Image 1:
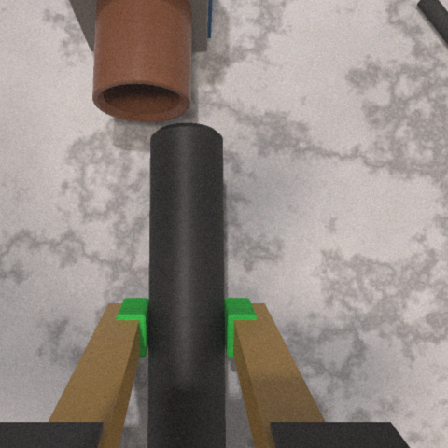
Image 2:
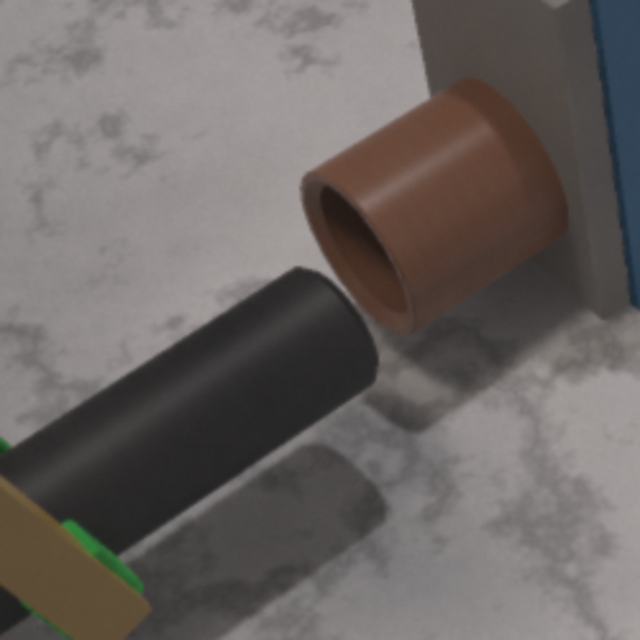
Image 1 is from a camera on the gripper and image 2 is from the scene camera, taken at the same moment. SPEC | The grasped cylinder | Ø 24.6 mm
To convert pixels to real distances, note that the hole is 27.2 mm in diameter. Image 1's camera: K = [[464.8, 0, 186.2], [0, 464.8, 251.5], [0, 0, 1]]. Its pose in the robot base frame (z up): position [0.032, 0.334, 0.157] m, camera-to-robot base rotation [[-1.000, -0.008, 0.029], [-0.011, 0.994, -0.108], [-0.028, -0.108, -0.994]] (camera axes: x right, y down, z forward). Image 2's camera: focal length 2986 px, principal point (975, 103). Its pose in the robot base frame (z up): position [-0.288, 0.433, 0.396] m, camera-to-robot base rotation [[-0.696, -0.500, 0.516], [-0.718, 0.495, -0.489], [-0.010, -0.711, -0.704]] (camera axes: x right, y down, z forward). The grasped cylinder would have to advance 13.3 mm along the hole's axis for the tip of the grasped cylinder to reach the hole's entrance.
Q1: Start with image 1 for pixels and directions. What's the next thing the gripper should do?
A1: Move the grasped cylinder 15.7 mm left and 7.6 mm away from the camera. Then slide it straight in.
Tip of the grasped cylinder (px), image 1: (186, 134)
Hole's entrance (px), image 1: (141, 104)
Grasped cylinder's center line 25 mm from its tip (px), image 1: (186, 207)
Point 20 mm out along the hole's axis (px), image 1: (140, 159)
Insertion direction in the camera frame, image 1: [0.02, -0.99, 0.11]
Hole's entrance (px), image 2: (356, 255)
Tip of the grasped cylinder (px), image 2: (342, 320)
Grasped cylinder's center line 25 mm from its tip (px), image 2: (221, 399)
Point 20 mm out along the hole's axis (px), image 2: (262, 313)
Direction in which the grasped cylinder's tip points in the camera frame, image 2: [0.71, -0.50, 0.50]
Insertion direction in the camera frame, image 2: [0.72, -0.49, 0.49]
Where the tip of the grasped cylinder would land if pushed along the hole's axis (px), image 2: (404, 280)
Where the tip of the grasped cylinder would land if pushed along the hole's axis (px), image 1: (187, 96)

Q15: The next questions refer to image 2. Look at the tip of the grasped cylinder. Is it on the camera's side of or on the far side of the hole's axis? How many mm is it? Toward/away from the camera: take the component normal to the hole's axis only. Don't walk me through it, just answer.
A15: 15.3 mm to the camera's side
